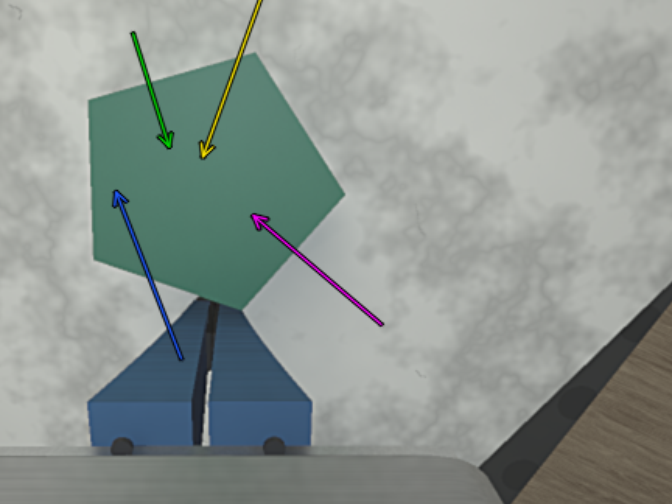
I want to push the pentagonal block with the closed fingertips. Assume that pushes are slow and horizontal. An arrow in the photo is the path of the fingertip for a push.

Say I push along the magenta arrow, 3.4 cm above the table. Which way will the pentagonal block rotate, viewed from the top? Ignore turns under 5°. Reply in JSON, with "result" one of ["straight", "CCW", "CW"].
{"result": "straight"}
